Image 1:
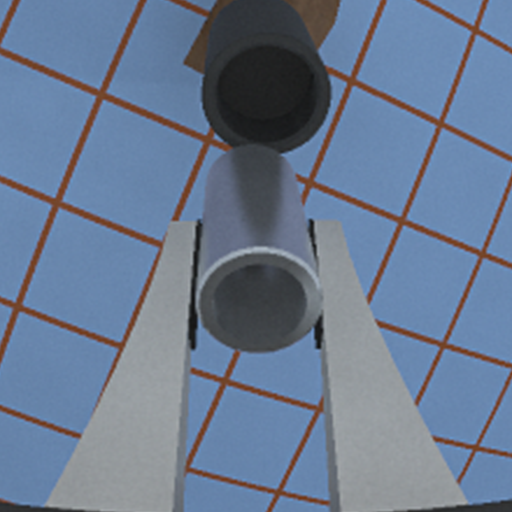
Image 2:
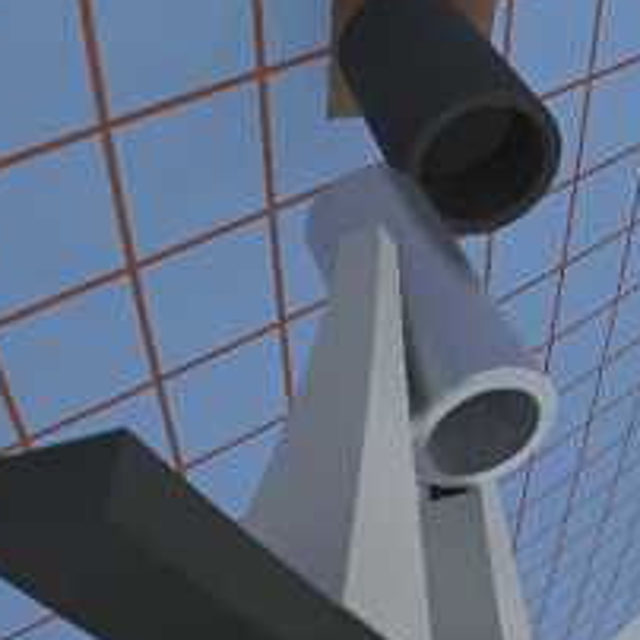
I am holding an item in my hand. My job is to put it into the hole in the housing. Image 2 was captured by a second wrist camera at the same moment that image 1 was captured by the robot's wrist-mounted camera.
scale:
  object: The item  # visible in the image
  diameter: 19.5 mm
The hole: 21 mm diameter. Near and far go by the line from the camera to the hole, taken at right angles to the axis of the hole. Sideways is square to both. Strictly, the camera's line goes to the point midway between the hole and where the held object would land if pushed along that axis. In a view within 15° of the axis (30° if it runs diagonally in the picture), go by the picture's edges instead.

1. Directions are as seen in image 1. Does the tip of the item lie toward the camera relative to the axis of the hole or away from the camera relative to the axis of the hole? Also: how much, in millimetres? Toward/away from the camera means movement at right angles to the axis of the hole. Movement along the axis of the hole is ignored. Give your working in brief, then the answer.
Image 1: tip at (251, 187), hole at (266, 96)
Image 2: tip at (366, 222), hole at (485, 167)
Let g be the gap along the axis, d the offset away from image 1's camera, and s the offset to the right in image 1
s ≈ -5.1 mm
In image 1 it looks 18.6 mm out along the axis: 0.32 g + 0.95 d + 0.05 s = 18.6
In image 2 it looks -3.1 mm out along the axis: 0.63 g + 0.01 d + 0.78 s = -3.1
Solving: g = 1.1 mm, d = 19.5 mm
So: Away, 19.5 mm

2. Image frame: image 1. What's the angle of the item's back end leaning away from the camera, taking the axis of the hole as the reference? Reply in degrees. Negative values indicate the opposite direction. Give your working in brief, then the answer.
Tip at (251, 187)
30 mm back along its center line: (256, 255)
If it were straight, that would be at (256, 263)
The difference has a component of 8.0 px toward the camera
At about 4.88 px/mm, that's 8.0 / 4.88 = 1.6 mm
Its back end leans asin(1.6 / 30) = 3° that way, so its tip points away from the camera
So: -3

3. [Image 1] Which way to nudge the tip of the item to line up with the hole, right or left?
Right

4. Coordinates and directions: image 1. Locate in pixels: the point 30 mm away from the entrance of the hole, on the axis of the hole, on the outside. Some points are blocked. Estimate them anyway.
(276, 155)

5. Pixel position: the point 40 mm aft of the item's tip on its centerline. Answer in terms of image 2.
(465, 400)

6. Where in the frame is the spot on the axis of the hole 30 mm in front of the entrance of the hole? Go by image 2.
(564, 286)

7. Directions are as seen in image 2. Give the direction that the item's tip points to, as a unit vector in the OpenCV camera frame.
[-0.34, -0.49, 0.80]

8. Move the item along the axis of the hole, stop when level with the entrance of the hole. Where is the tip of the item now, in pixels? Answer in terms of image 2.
(364, 217)

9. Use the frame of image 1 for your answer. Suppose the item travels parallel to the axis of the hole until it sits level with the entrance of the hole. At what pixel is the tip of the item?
(251, 185)

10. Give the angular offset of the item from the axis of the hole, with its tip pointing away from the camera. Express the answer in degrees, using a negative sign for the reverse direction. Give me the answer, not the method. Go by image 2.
0
